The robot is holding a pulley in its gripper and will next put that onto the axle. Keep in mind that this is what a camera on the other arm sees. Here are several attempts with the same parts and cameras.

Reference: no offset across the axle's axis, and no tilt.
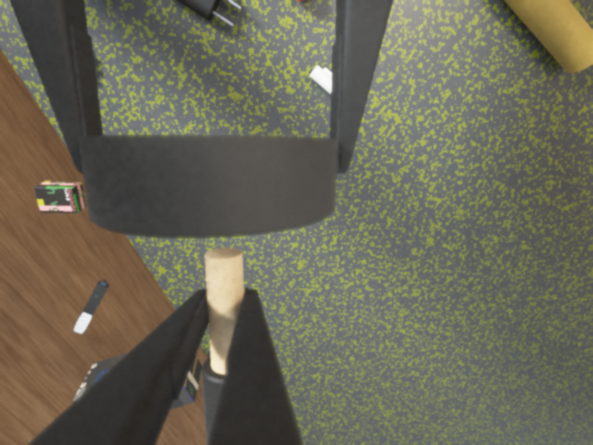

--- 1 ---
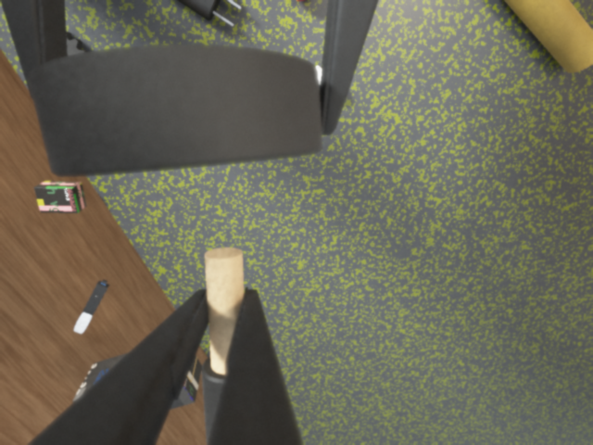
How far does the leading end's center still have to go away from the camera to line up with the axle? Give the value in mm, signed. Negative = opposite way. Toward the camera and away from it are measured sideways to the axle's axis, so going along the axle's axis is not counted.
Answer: 2.5
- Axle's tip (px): (223, 253)
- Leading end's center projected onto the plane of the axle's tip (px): (206, 257)
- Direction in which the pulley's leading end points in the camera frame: [0.08, 0.97, 0.23]

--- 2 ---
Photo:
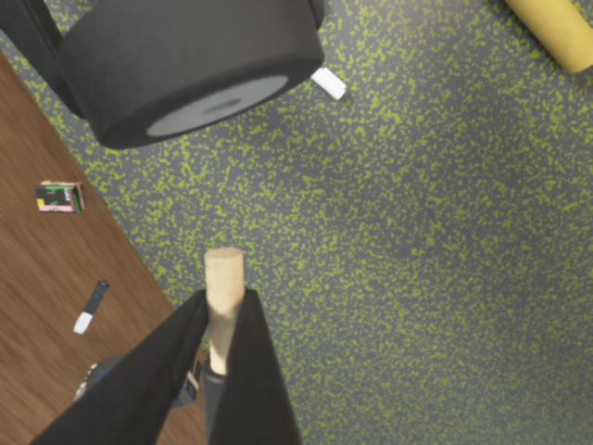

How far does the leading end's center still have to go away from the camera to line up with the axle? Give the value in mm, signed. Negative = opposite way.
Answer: -4.4
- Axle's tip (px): (223, 253)
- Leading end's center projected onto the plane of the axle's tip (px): (225, 247)
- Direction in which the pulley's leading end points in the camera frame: [0.37, 0.90, 0.24]
